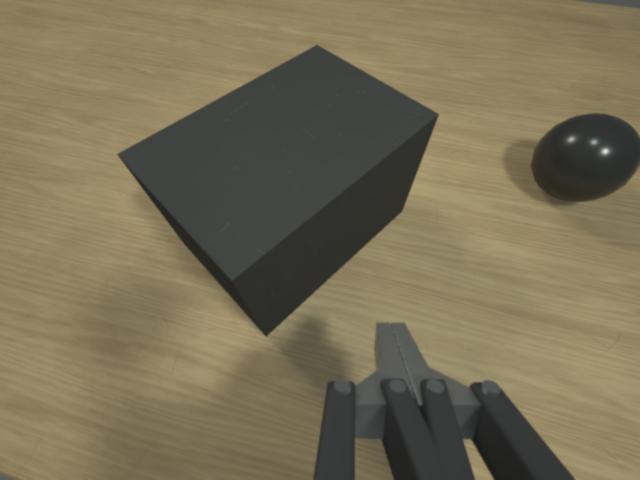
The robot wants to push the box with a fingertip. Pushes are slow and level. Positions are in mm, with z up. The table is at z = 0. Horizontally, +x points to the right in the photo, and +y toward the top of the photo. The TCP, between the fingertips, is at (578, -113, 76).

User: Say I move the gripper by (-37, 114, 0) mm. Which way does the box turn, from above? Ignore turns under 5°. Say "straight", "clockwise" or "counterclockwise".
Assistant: counterclockwise
